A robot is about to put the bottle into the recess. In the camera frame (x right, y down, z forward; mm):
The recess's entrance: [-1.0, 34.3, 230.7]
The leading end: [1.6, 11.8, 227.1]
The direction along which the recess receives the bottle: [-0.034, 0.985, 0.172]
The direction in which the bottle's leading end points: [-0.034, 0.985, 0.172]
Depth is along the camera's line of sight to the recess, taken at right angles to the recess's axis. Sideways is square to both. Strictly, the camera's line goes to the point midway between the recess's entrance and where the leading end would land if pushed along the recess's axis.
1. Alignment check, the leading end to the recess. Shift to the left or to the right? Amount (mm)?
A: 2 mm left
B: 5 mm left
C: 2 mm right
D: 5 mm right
A
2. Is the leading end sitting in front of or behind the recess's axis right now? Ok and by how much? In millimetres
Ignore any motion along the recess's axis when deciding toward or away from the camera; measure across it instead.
0 mm
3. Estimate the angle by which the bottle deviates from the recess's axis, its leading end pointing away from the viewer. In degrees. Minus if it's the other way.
0
